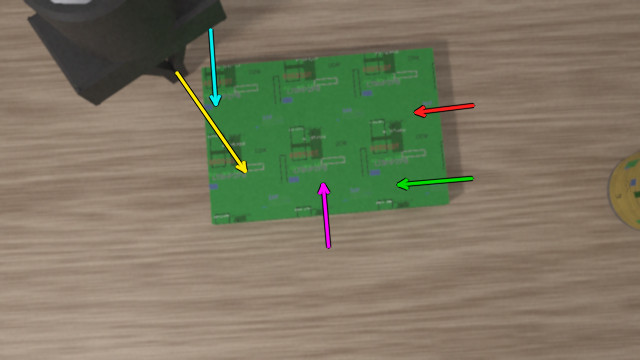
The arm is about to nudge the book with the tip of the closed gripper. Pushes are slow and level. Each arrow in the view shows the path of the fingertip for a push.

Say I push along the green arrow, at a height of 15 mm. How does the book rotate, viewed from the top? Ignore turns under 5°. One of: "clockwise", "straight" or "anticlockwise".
clockwise
